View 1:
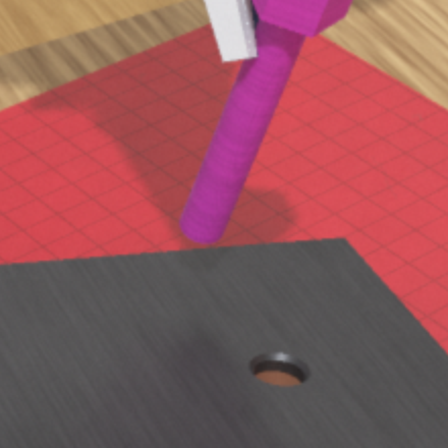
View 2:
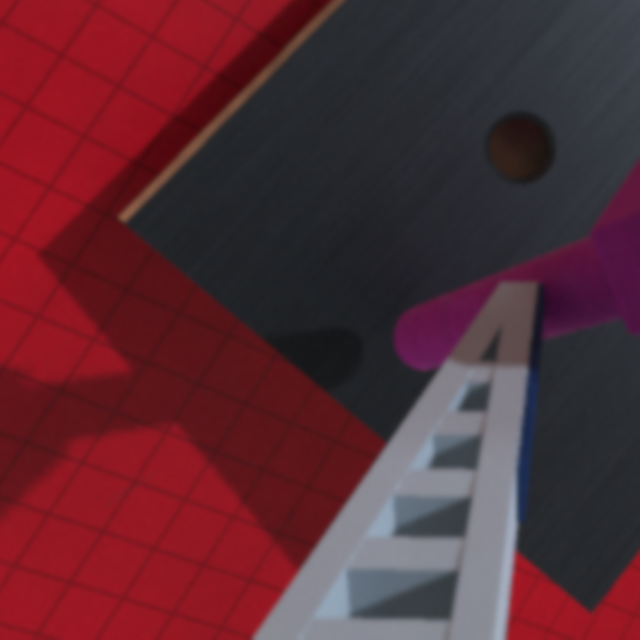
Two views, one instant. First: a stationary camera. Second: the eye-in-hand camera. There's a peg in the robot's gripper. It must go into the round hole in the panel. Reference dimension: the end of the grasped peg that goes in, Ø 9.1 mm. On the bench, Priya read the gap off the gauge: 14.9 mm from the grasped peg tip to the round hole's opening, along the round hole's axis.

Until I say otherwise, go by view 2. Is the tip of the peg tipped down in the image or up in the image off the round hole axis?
down

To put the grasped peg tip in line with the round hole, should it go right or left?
right

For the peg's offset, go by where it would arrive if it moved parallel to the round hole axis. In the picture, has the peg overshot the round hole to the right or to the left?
It has overshot to the left.

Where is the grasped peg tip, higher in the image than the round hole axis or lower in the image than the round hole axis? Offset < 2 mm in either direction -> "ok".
lower

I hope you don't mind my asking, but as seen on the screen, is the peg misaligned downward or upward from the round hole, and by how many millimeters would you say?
Downward, 27 mm

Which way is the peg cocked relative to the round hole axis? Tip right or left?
left

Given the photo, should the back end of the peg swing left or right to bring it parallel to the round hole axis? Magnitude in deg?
15 degrees left
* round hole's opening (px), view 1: [279, 369]
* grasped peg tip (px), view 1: [202, 225]
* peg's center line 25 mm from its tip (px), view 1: [235, 142]
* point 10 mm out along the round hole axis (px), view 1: [288, 324]
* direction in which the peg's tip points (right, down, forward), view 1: [-0.38, 0.67, 0.64]
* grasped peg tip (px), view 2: [424, 337]
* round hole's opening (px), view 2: [520, 148]
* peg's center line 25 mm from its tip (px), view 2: [499, 312]
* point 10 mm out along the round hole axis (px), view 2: [533, 148]
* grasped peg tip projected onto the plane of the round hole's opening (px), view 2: [413, 320]
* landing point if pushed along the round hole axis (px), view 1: [191, 290]
